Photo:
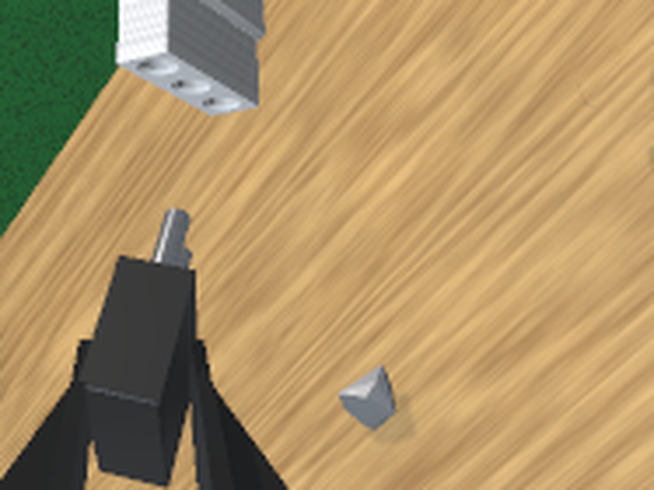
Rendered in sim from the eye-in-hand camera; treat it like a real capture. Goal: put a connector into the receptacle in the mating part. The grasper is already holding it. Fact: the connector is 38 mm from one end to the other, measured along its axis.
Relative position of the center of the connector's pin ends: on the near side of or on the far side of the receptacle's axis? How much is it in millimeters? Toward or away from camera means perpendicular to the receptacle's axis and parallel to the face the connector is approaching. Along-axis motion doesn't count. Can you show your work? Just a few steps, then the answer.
Leading end at [180, 252], receptacle at [191, 86]
Gap along the axis ≈ 33.5 mm
Pushed straight in, it lands at [182, 82]
Its miss has a component of 4.1 px to the near side
Scale that way ≈ 1.78 px/mm
Offset = 4.1 / 1.78 = 2.3 mm
Answer: Near side, 2.3 mm
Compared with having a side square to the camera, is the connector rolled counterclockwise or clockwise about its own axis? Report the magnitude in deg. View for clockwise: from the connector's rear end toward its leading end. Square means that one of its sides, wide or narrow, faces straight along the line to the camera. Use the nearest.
Counterclockwise, 10°
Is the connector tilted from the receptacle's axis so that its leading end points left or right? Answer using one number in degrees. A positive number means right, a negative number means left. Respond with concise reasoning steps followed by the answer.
Leading end at [180, 252]
30 mm back along its center line: [138, 398]
If it were straight, that would be at [177, 417]
The difference has a component of 38.5 px left
At about 5.74 px/mm, that's 38.5 / 5.74 = 6.7 mm
Its rear end leans asin(6.7 / 30) = 13° that way, so its leading end points right
Answer: 13
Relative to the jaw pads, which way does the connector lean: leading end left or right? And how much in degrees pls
Right, 15°
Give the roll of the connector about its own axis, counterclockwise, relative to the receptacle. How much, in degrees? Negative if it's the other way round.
-27
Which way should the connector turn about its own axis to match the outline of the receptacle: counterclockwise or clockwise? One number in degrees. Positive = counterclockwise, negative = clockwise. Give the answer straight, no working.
27
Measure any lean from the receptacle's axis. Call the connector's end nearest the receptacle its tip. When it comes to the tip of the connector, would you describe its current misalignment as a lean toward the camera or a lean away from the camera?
Away
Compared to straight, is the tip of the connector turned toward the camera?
No
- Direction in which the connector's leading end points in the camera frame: [0.27, -0.79, 0.55]
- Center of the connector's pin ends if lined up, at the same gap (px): [189, 254]
